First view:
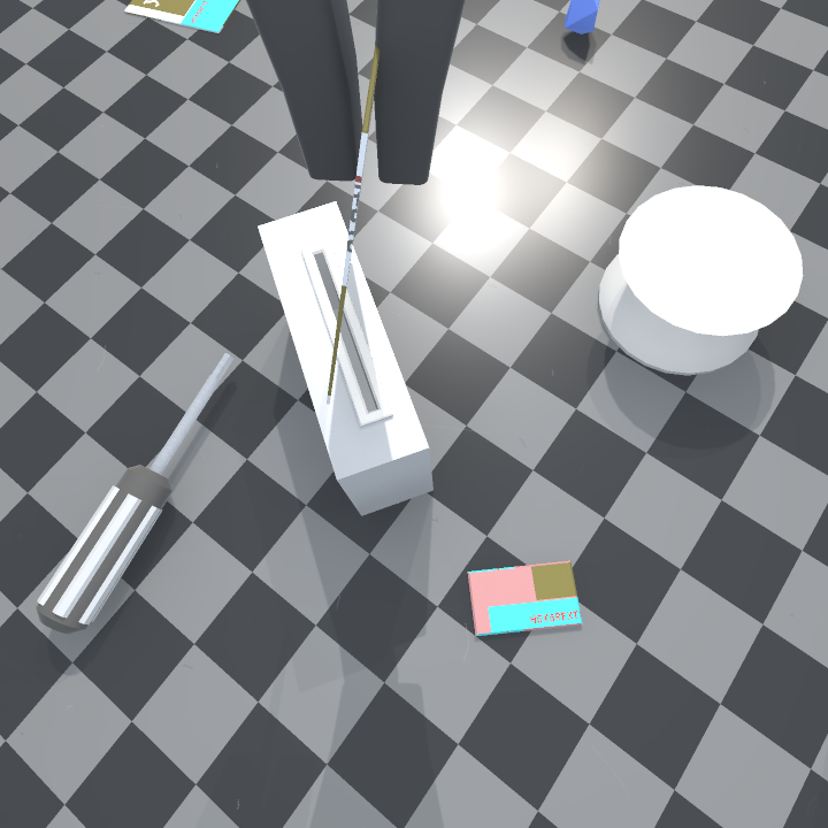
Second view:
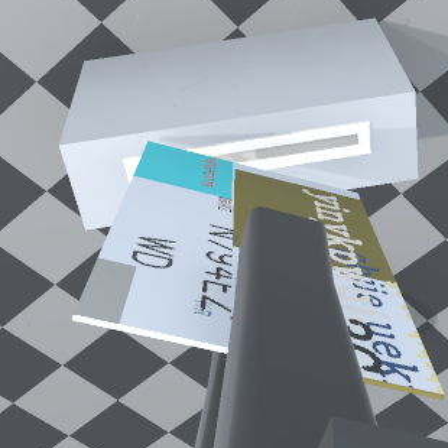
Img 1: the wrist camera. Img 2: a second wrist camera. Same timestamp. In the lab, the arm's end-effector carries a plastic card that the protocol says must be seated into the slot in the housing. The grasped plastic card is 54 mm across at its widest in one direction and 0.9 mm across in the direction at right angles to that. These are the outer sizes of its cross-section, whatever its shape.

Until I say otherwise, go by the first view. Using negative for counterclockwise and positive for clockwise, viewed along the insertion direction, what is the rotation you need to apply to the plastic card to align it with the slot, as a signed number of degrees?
-23°

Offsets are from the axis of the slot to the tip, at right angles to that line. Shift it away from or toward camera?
Away

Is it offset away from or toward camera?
Toward

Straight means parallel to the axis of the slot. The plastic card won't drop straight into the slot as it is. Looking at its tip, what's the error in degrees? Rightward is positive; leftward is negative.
-15°

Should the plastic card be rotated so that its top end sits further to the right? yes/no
no
